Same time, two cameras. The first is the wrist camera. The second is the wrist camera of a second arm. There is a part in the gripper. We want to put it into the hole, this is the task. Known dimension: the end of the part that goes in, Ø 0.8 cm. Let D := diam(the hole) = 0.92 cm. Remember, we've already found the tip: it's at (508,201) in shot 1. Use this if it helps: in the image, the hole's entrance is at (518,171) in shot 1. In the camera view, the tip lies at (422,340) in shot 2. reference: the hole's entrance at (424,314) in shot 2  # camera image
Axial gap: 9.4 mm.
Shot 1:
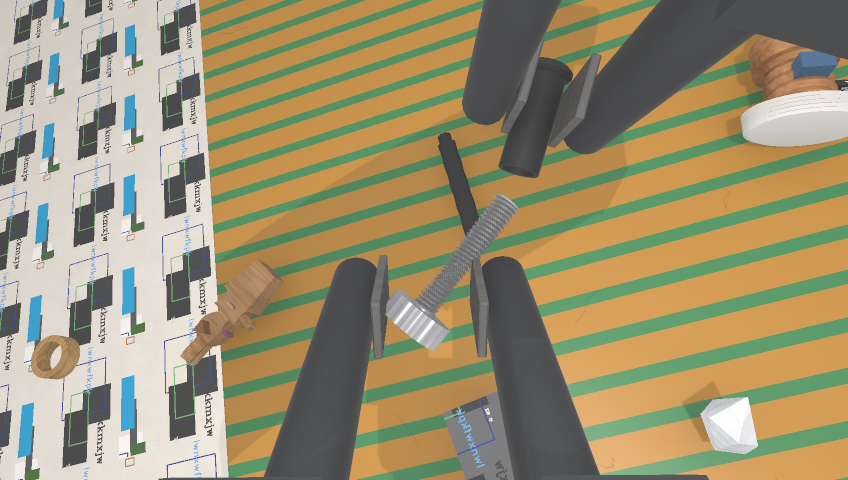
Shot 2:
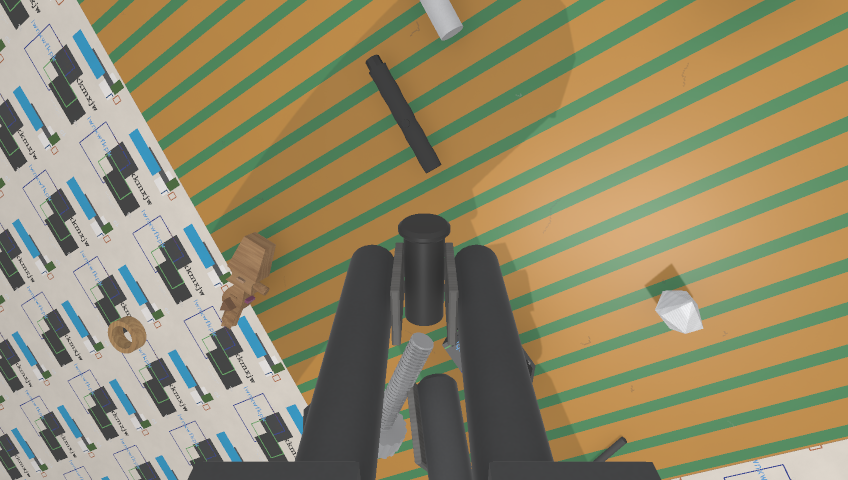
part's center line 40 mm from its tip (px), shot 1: (422,311)
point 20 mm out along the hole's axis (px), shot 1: (499,237)
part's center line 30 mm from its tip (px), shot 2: (390,404)
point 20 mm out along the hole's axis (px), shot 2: (424,363)
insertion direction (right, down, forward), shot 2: [0.00, -0.88, -0.47]
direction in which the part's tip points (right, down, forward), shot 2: [0.37, -0.82, -0.44]
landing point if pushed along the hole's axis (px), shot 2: (422,316)
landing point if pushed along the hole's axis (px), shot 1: (517,170)
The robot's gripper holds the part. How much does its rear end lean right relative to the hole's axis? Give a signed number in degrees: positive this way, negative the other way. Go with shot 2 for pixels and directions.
-22
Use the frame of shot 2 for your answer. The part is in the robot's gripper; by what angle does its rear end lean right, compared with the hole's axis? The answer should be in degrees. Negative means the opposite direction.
-22
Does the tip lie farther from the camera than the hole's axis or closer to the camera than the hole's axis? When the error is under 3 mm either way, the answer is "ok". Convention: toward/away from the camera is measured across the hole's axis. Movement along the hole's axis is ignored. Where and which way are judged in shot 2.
ok
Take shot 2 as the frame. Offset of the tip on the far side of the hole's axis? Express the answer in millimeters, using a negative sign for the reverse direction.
-1.3
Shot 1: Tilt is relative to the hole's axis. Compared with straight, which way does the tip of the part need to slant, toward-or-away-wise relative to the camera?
Toward the camera
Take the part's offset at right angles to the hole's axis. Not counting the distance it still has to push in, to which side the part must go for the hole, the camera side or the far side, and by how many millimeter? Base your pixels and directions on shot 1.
To the far side, 1.3 mm.
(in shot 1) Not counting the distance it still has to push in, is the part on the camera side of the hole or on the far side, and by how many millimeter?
On the camera side, 1.3 mm.
